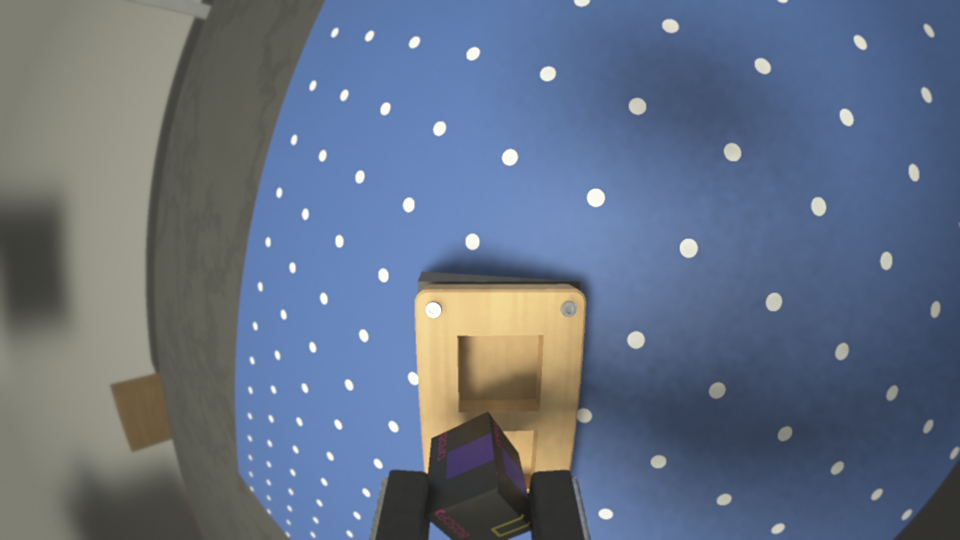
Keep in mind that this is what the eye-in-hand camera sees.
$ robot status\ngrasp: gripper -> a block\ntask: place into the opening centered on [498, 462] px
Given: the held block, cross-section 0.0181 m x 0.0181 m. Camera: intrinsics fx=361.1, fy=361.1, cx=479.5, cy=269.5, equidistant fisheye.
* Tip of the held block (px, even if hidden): [475, 445]
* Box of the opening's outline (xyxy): [459, 430, 538, 490]
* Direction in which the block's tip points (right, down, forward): [-0.05, -0.21, 0.98]
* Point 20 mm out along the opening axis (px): [501, 502]
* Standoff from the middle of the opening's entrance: 10 mm
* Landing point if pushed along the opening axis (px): [476, 428]
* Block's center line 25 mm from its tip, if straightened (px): [474, 503]
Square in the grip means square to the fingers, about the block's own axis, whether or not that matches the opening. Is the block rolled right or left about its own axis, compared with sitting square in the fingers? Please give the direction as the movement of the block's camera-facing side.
Left
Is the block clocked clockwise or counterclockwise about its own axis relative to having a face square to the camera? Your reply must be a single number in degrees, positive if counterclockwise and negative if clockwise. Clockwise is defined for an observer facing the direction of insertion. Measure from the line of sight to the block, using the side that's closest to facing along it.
28
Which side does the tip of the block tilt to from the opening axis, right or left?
Left
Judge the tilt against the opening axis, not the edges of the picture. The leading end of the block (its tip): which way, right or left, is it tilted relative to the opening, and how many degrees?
Left, 3°
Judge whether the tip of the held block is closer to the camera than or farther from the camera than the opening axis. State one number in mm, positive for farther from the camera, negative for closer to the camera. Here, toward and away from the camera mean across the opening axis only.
-14
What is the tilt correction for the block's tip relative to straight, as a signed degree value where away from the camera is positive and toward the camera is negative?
+6°
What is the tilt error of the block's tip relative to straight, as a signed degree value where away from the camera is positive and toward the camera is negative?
-6°
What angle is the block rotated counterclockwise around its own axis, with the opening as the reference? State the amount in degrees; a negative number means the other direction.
30
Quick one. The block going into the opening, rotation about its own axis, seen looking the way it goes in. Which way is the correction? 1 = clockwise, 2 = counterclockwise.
1
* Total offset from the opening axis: 15 mm
